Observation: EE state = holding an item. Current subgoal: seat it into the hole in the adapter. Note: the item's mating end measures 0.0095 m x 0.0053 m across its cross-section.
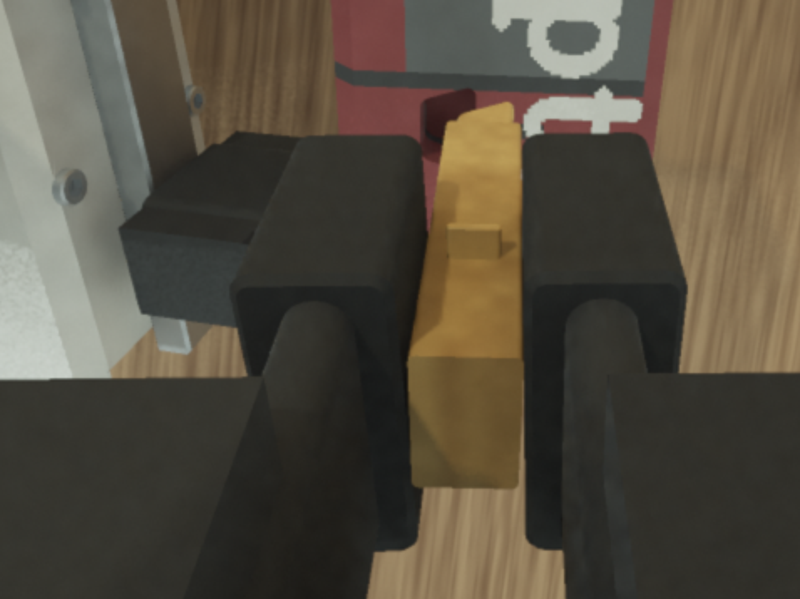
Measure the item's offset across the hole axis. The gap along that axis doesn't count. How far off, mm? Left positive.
-4 mm
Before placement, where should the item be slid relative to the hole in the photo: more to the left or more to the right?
It should be slid more to the left.
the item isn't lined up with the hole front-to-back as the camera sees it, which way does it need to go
back, away from the camera
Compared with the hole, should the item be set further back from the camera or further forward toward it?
Further back
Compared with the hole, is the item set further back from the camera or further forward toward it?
Further forward
